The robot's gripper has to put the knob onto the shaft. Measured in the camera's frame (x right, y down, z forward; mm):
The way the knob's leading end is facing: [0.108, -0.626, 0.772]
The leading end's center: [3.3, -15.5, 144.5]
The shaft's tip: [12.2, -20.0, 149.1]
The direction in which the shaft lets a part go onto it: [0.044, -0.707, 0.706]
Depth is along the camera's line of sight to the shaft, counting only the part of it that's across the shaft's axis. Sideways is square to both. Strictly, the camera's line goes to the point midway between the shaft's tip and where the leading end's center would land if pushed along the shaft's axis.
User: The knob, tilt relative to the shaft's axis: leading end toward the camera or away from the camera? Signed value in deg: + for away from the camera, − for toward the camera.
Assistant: 6

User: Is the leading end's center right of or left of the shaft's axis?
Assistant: Left

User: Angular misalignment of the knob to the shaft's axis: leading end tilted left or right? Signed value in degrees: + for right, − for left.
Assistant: 4
